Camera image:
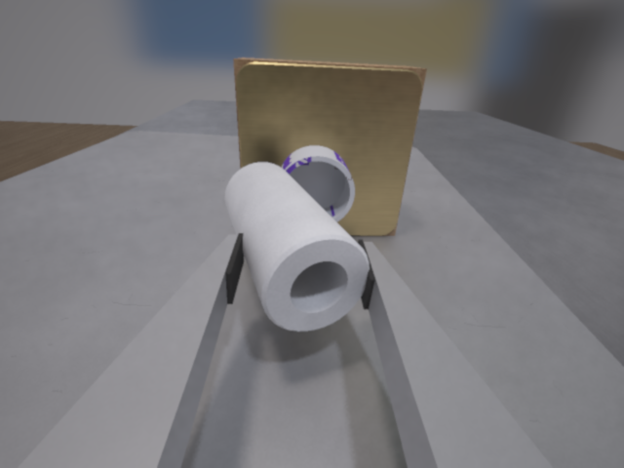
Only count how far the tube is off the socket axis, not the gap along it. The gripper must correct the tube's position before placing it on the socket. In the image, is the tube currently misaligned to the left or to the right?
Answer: To the left
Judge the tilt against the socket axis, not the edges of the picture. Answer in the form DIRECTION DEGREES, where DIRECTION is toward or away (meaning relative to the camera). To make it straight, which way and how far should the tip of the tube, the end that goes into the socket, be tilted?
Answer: toward 1.7
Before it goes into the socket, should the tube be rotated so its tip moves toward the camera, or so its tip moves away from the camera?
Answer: It should be rotated so its tip moves toward the camera.
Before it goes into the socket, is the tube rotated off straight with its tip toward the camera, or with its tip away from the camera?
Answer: It's rotated with its tip away from the camera.
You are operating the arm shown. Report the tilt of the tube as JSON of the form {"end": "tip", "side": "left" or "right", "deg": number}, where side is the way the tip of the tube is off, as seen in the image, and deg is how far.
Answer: {"end": "tip", "side": "left", "deg": 17.9}
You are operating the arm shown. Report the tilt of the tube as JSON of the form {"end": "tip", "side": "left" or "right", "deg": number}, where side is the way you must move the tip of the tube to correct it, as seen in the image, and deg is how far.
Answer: {"end": "tip", "side": "right", "deg": 17.9}
